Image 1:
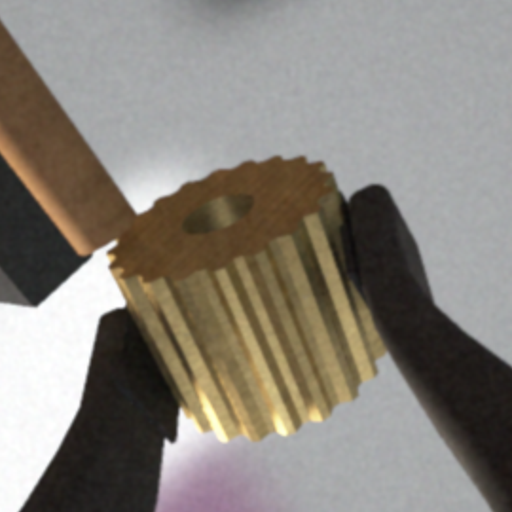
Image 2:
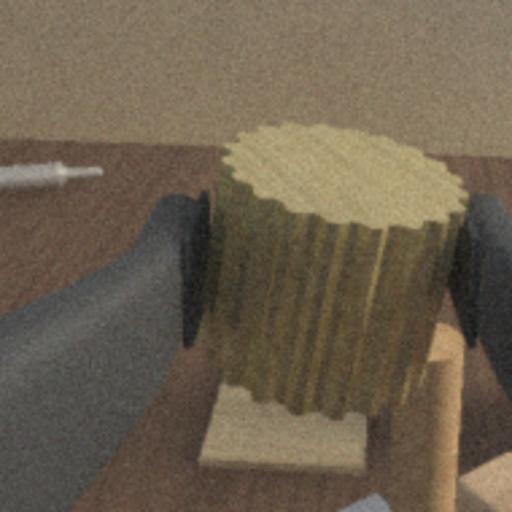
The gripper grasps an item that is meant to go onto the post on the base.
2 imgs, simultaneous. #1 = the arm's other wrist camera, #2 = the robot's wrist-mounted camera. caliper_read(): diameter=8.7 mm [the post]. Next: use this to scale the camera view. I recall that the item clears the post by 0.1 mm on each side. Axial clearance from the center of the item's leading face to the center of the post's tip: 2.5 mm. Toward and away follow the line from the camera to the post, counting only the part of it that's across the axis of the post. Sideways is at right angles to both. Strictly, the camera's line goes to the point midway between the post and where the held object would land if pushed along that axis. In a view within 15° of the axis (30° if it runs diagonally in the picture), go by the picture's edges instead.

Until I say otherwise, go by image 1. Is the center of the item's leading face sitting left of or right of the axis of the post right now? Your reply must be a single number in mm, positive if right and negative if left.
+12.0
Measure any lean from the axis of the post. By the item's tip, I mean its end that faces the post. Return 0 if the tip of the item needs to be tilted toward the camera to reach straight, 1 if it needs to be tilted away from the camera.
1
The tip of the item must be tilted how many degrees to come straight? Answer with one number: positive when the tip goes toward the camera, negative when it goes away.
-4°
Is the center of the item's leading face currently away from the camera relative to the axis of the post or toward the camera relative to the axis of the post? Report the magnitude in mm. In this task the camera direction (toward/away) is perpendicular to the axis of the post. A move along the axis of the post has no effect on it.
9.5 mm toward
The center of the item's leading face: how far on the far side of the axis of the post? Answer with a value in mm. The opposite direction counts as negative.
-9.5
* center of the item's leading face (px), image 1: (217, 213)
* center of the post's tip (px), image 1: (107, 232)
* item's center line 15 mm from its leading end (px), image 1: (261, 317)
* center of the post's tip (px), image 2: (429, 340)
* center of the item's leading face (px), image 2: (311, 342)
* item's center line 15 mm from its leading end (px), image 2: (333, 231)
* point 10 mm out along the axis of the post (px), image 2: (432, 269)
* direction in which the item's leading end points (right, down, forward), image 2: [-0.17, 0.93, 0.32]
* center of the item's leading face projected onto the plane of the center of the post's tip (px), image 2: (311, 360)
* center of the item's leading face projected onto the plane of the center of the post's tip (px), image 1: (206, 195)
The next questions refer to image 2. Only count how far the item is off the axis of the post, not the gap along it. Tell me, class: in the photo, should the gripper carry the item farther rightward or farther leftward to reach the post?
It should carry it farther rightward.
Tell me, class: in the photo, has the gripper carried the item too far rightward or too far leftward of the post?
It has carried it too far leftward.
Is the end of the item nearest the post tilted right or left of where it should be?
left
